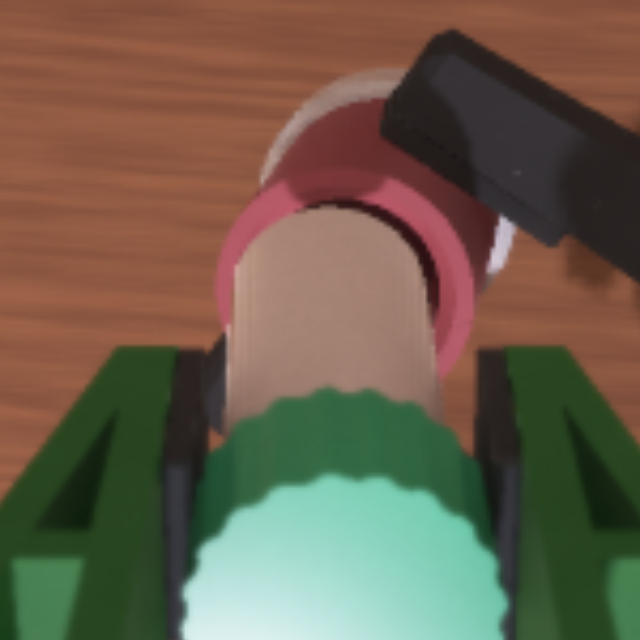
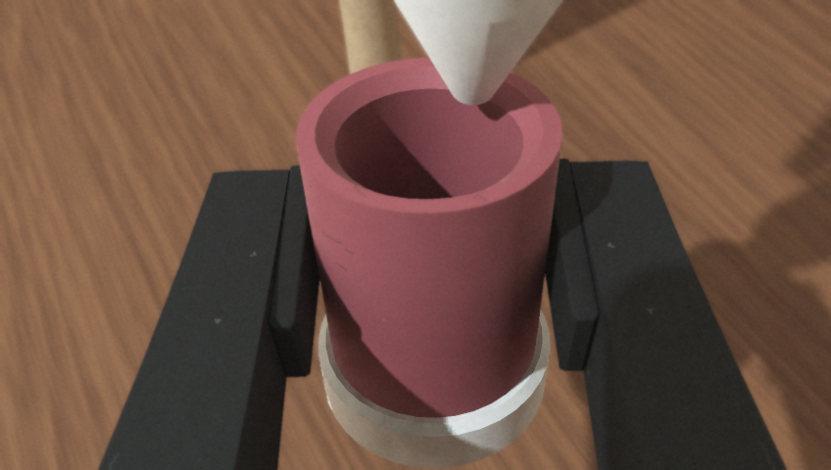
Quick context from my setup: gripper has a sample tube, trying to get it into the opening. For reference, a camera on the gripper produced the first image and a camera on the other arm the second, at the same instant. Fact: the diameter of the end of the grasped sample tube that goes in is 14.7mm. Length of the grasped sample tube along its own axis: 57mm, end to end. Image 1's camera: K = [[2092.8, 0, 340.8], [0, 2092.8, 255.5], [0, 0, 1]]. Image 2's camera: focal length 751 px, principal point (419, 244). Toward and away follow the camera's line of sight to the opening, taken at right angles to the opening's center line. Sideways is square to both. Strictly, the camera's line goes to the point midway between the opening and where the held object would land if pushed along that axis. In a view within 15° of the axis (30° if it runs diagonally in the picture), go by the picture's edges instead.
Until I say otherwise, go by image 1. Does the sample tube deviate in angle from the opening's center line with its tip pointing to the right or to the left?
Left
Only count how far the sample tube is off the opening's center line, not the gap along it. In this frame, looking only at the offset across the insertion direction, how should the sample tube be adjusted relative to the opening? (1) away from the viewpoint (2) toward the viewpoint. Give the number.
1
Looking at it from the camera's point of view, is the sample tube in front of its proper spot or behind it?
front
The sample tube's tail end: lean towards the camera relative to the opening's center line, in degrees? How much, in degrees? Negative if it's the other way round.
-2
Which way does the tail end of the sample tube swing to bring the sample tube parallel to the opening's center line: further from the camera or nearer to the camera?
Nearer
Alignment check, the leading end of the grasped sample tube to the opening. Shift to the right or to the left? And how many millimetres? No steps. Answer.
3.9 mm right
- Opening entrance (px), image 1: (344, 294)
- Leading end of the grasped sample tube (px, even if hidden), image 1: (324, 229)
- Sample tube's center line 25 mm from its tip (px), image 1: (332, 367)
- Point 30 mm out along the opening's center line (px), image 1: (280, 427)
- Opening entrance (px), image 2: (428, 125)
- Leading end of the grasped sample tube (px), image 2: (472, 89)
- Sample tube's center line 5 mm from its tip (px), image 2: (474, 43)
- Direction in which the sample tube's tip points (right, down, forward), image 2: [0.03, 0.56, 0.83]
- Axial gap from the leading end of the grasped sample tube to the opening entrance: 0.5 mm
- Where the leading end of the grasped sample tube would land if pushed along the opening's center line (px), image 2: (472, 94)
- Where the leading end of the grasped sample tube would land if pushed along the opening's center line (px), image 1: (325, 227)
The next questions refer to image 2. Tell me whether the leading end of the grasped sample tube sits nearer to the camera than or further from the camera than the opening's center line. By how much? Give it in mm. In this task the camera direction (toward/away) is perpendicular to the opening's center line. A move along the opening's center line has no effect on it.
4.6 mm further
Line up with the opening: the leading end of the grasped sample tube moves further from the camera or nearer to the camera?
Nearer
